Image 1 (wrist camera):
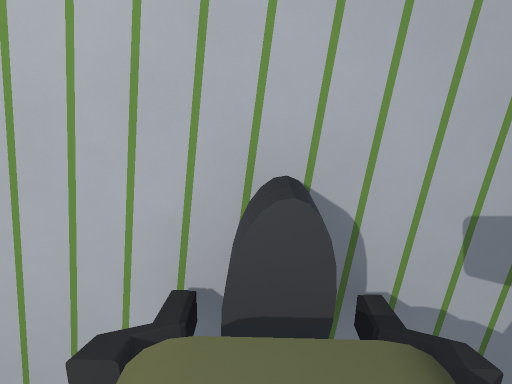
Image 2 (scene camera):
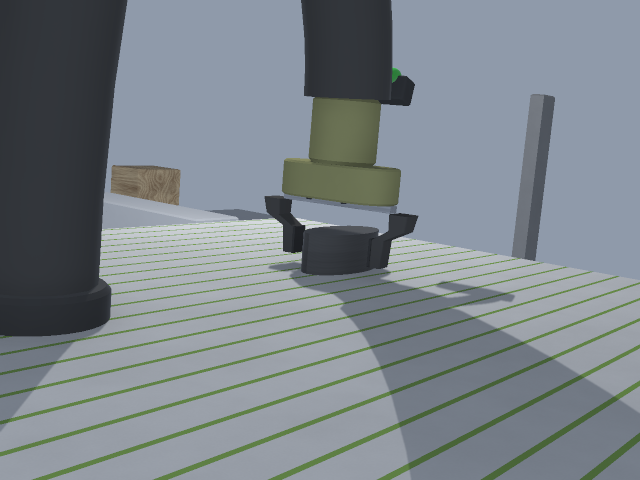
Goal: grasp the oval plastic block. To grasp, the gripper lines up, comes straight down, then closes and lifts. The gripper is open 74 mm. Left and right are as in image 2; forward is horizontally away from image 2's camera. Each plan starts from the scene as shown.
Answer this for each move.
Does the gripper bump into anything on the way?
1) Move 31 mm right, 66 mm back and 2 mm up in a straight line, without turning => Yes.
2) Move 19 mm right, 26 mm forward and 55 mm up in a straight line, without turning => No.
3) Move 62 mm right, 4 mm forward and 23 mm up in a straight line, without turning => Yes.
